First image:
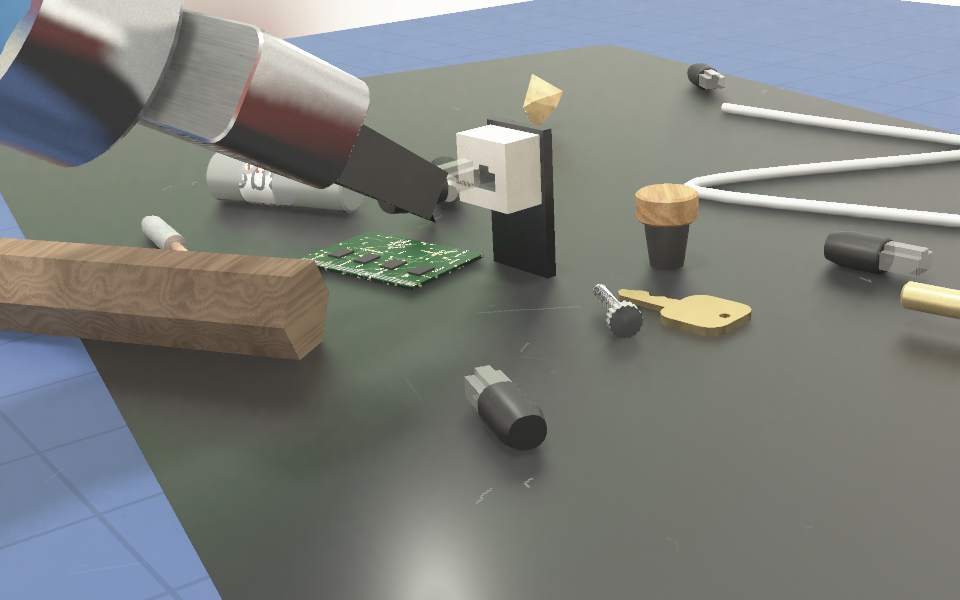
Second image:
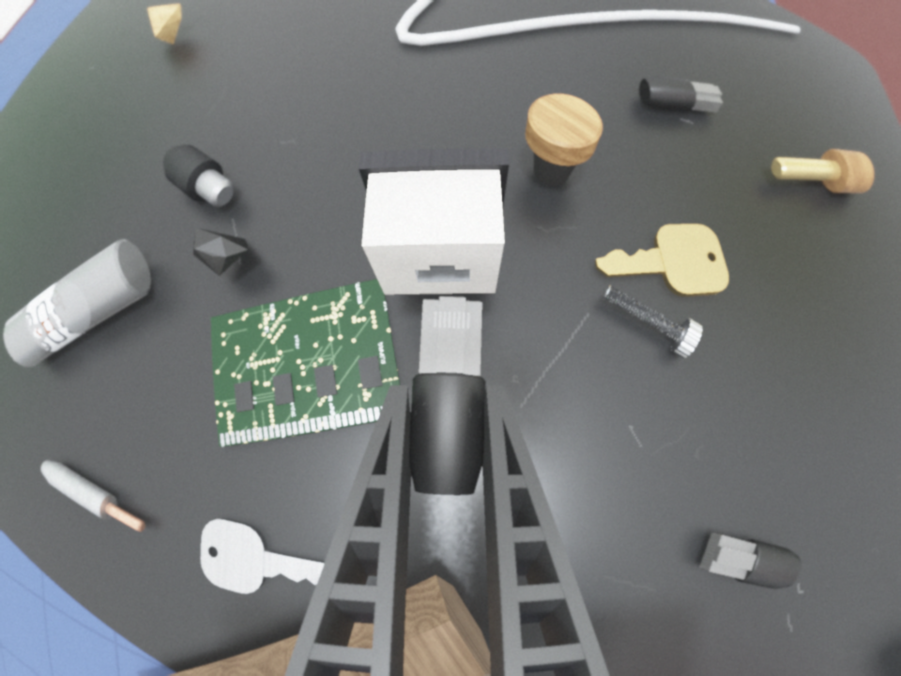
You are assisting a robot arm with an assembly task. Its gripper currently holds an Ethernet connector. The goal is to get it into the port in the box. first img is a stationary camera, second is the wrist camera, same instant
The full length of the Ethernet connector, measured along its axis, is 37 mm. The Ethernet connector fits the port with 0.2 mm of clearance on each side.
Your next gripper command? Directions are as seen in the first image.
Tilt the Ethernet connector's tail end 3 degrees towards the camera, pivoting on its tip. Shift the Ethernet connector 0.0037 m down in the image and 0.0036 m away from the camera. Then push it straight in.
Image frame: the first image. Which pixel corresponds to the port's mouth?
(484, 180)
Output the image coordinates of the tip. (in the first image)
(469, 173)
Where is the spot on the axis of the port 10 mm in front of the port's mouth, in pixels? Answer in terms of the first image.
(463, 186)
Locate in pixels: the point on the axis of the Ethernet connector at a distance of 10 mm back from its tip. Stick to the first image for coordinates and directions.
(448, 180)
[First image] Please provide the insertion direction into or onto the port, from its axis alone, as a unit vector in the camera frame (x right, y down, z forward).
[0.75, -0.27, 0.60]
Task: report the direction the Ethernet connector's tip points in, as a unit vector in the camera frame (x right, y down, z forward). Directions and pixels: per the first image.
[0.78, -0.29, 0.56]
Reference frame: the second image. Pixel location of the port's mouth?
(443, 275)
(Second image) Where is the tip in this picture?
(452, 305)
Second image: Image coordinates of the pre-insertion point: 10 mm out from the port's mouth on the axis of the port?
(443, 318)
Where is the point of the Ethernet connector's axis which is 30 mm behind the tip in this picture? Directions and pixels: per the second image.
(446, 453)
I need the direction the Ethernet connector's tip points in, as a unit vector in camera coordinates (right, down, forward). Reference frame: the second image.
[0.04, -0.97, 0.23]
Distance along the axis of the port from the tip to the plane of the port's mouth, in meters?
0.0086 m
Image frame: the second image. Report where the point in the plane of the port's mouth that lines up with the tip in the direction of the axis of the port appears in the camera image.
(452, 266)
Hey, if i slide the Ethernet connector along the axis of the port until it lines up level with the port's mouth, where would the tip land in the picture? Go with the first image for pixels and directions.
(487, 168)
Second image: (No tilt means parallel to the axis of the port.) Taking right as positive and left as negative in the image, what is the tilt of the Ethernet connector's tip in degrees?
2°
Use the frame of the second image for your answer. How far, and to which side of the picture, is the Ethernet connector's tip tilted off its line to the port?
2° to the right
